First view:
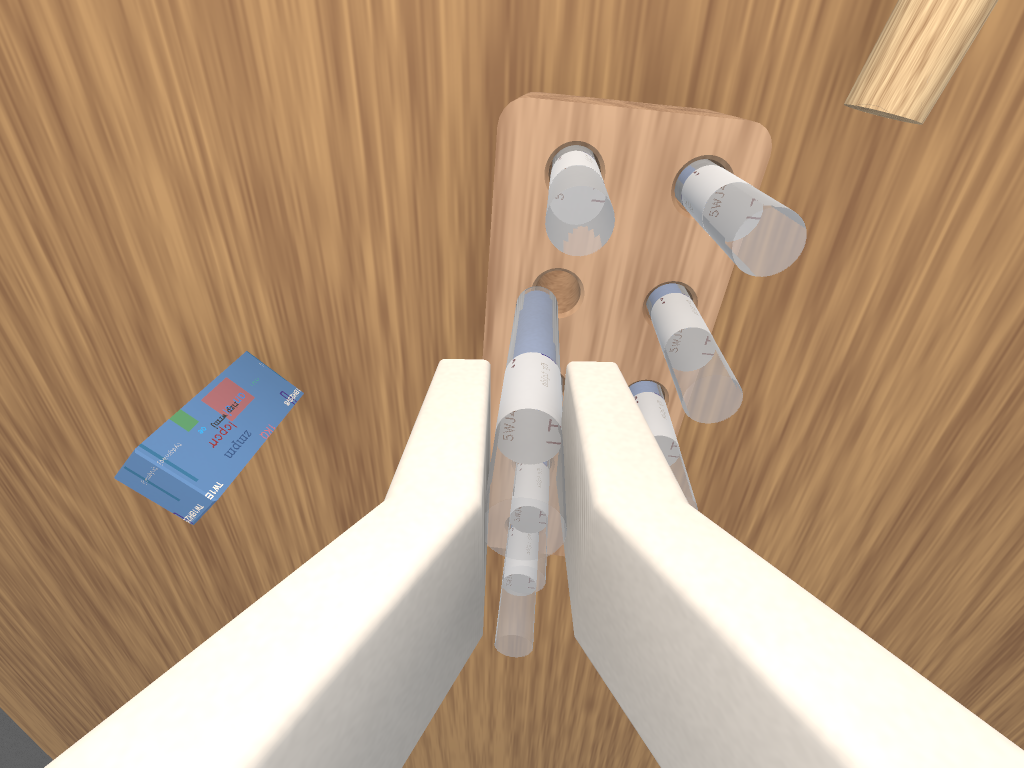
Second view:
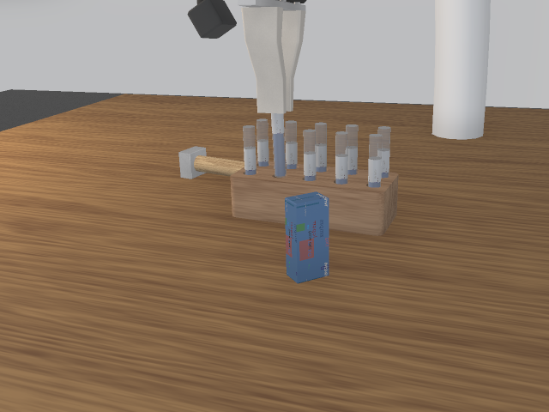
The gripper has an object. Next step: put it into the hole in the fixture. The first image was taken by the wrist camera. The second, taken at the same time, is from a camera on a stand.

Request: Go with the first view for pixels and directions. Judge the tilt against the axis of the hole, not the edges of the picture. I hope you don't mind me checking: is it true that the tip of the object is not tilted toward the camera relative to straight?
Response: Yes

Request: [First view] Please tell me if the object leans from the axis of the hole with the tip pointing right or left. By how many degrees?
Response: Left, 1°

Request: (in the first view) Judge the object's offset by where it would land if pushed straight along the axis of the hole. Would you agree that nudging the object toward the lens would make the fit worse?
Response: No

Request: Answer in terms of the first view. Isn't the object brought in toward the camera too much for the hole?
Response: No
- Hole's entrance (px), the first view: (557, 293)
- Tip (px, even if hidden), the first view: (536, 304)
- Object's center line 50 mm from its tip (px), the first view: (529, 420)
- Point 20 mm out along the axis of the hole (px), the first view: (556, 330)
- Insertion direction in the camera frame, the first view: [0.09, -0.53, 0.85]
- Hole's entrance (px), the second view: (279, 175)
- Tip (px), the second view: (280, 176)
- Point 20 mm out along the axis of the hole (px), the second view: (279, 152)
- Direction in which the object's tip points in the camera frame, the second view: [0.06, 0.95, 0.31]
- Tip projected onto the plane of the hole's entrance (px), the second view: (280, 177)
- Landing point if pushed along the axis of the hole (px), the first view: (537, 302)

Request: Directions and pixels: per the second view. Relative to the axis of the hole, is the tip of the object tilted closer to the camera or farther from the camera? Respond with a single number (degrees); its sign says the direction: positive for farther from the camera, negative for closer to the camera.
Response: -2

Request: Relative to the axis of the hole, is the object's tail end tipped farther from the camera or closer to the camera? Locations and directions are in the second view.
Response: Farther
